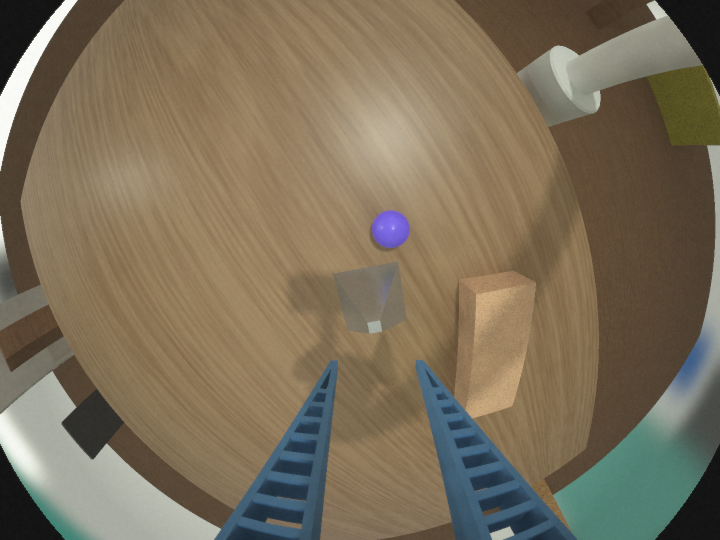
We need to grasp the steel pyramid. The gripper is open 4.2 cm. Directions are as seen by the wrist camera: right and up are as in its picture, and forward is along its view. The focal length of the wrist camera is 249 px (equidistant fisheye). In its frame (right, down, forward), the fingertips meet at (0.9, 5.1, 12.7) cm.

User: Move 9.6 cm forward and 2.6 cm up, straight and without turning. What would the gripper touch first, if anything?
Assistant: The steel pyramid

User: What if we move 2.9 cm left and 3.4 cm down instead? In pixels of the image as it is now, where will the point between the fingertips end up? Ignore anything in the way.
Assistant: (326, 415)

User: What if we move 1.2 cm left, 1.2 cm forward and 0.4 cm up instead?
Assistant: (356, 351)

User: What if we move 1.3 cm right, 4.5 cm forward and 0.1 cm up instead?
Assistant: (391, 339)

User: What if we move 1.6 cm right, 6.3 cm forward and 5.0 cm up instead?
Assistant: (392, 270)

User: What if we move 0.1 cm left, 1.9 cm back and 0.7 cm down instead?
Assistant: (377, 391)

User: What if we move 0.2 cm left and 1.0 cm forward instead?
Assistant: (372, 358)

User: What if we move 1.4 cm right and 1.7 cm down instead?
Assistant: (402, 390)

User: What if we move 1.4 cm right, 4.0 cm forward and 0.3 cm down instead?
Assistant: (394, 346)
